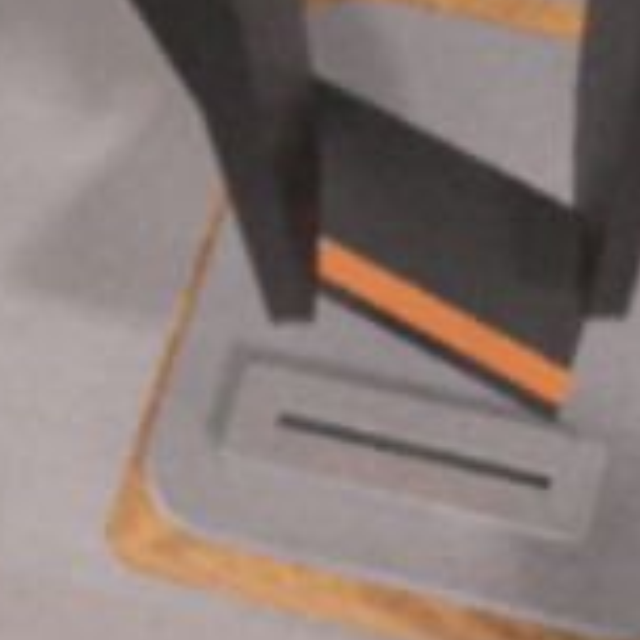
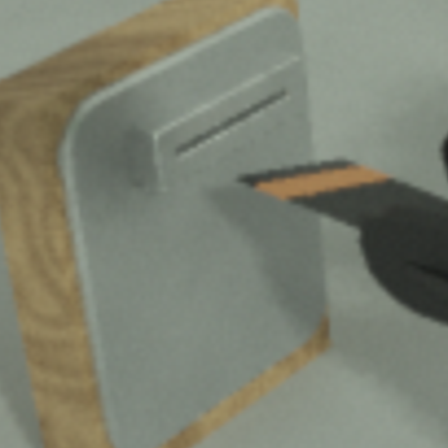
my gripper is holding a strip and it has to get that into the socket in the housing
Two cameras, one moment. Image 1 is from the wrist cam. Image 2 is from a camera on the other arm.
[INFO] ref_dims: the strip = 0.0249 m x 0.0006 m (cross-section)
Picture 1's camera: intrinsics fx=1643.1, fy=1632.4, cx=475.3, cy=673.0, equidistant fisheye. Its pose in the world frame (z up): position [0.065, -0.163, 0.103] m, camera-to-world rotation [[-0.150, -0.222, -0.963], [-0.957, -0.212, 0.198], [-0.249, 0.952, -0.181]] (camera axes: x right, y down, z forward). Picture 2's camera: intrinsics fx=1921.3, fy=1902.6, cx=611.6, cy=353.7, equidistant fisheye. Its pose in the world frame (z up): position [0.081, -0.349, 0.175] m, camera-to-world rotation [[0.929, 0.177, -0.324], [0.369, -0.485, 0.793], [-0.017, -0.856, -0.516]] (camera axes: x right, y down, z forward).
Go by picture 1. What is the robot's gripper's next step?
Tilt the strip's back end 4 deg left and 4 deg toward the camera, pivoting on its leading end. Twist it 16 deg counterclockwise, as seen from its back end. Move the strip 2.0 mm left and 5.1 mm toward the camera. Then slide it straight in.

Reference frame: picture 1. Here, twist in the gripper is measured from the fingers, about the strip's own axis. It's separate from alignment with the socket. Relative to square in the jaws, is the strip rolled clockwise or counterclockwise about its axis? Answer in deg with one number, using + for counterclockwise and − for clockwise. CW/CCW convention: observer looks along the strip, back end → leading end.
-31

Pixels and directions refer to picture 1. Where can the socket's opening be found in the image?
[412, 448]

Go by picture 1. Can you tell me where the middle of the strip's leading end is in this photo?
[428, 351]

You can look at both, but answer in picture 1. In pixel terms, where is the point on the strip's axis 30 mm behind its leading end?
[450, 163]

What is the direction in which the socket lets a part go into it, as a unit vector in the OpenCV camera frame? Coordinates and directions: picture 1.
[-0.01, 0.18, 0.98]

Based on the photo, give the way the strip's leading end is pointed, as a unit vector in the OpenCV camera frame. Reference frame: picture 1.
[-0.08, 0.26, 0.96]

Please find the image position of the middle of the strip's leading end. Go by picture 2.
[291, 168]

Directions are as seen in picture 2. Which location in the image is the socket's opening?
[234, 122]

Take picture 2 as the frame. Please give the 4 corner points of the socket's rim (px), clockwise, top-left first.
[177, 149], [287, 88], [288, 96], [178, 158]

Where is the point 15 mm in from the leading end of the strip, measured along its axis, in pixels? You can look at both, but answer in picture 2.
[366, 198]

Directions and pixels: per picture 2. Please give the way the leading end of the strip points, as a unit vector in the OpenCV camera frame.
[-0.83, -0.35, 0.44]

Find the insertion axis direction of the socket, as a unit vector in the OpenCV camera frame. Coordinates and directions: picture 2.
[-0.86, -0.25, 0.45]

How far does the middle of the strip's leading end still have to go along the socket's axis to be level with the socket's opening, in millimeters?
11.0 mm

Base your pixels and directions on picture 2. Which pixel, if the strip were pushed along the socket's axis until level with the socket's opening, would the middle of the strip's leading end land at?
[236, 154]

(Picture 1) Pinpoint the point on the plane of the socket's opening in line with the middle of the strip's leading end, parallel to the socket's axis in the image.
[430, 395]
